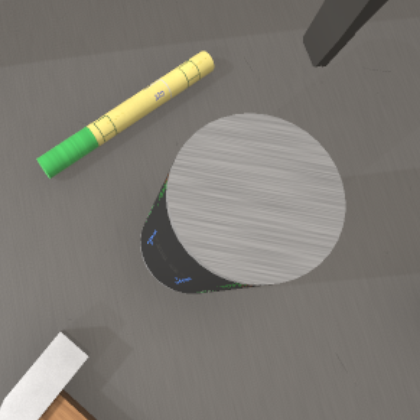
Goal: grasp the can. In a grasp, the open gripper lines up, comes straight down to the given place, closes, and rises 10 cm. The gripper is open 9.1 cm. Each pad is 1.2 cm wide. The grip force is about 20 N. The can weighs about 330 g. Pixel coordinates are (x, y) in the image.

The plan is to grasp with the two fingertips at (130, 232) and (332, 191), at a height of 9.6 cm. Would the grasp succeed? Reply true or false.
true
